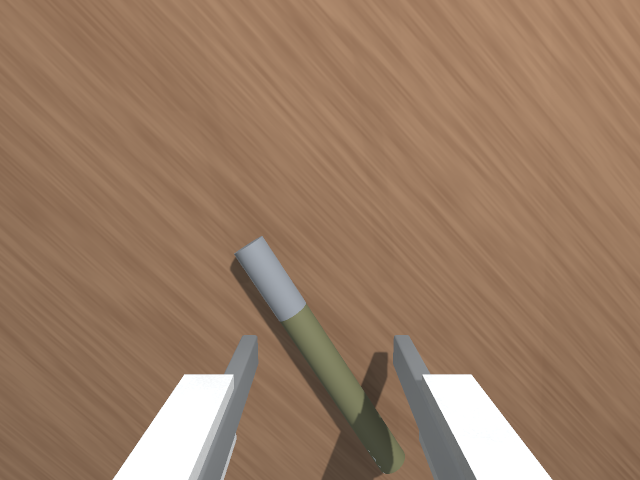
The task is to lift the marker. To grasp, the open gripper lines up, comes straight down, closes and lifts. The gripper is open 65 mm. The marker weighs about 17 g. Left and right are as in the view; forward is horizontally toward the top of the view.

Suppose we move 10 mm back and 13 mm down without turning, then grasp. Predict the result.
It's held firmly, and lifts cleanly.

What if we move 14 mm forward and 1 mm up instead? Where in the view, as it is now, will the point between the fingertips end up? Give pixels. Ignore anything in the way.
[325, 323]
